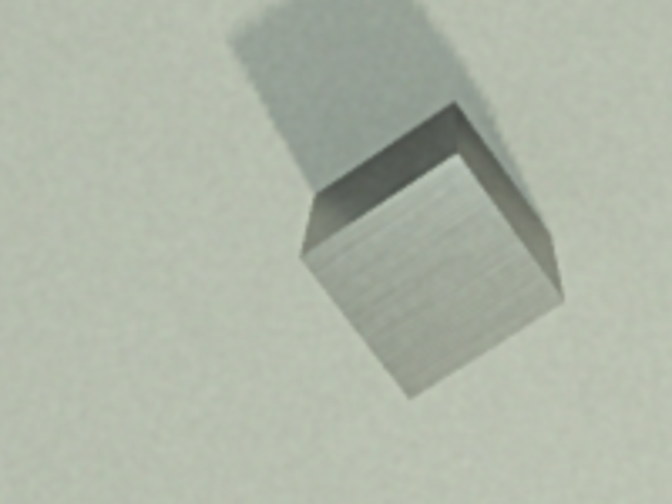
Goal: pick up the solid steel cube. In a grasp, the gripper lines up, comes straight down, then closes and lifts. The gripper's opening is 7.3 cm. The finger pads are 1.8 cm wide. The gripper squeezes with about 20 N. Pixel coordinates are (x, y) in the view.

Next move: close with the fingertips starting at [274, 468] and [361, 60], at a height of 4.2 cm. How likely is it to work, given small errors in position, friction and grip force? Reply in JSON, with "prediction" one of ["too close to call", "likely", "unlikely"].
{"prediction": "unlikely"}
